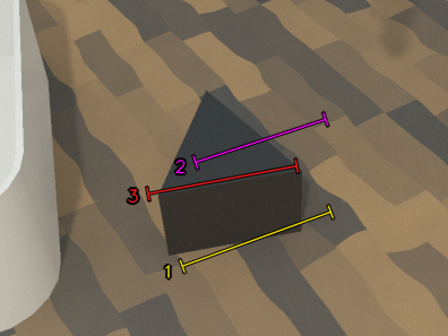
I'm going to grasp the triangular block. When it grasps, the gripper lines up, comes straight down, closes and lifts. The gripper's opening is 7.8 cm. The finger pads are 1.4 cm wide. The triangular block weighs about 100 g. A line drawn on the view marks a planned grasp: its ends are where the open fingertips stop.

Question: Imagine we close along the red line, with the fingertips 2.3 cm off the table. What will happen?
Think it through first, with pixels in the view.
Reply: Open fingertips: [148, 193] and [296, 165]
Way in: clear.
The fingers overlap it by 2.2 cm from their tips.
Width at the pads: 5.1 cm
Once gripped, the pads press on it about 25° from head-on.
Weight: about 100 g
Center of mass: [224, 180], 0.1 cm horizontally from the middle of where it's gripped
The pads can hold that.
Answer: It's held firmly, and lifts cleanly.
